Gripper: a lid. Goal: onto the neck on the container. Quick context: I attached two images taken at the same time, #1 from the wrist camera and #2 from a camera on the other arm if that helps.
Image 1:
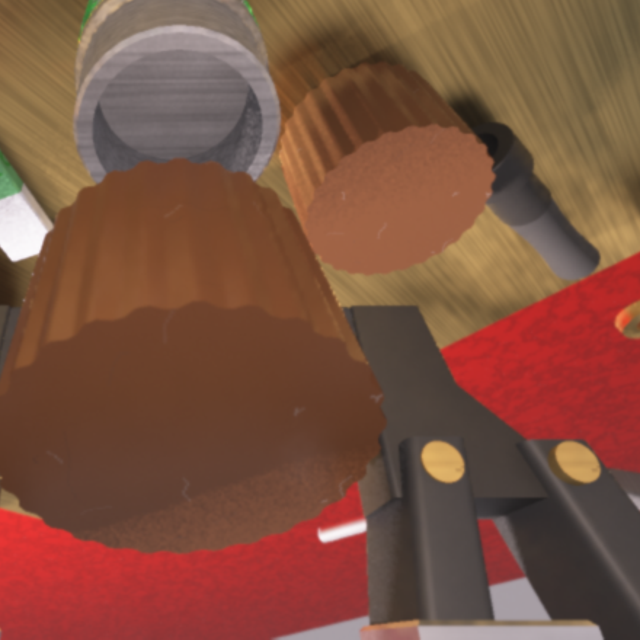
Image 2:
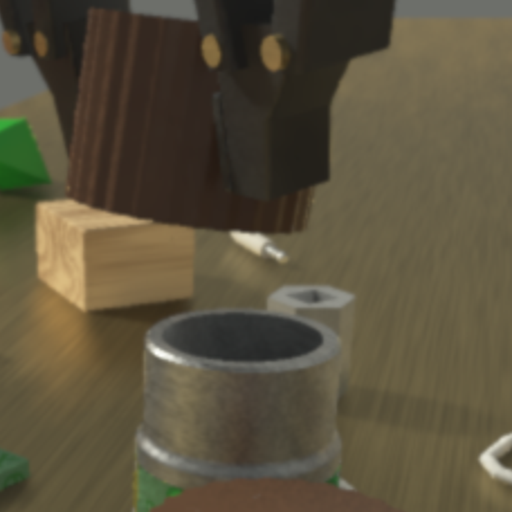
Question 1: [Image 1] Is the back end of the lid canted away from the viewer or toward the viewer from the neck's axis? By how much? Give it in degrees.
toward, 9.3°
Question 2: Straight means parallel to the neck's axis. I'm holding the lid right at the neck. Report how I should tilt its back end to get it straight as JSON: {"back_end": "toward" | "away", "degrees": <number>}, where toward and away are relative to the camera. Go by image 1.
{"back_end": "away", "degrees": 9.3}
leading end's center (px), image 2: [184, 209]
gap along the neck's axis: 25.3 mm
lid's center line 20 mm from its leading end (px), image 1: [182, 378]
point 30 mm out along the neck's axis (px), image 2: [249, 178]
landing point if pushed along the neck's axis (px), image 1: [168, 195]
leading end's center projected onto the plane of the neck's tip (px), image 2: [181, 343]
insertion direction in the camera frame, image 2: [0.03, 0.92, 0.39]
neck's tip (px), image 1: [178, 137]
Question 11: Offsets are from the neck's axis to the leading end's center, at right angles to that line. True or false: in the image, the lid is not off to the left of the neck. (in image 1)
False
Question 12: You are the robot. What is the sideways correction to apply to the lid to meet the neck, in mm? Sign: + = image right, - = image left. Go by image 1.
+2.6 mm
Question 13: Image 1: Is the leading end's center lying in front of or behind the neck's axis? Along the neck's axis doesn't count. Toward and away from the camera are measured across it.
behind
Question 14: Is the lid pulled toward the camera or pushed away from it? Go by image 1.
pushed
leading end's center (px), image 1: [175, 287]
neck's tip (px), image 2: [242, 336]
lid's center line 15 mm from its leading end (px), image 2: [198, 124]
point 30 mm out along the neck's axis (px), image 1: [189, 248]
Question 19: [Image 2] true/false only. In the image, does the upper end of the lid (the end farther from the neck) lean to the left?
false
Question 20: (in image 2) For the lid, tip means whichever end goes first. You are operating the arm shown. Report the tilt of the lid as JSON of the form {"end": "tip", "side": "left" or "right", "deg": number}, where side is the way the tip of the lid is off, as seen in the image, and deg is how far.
{"end": "tip", "side": "left", "deg": 7.7}
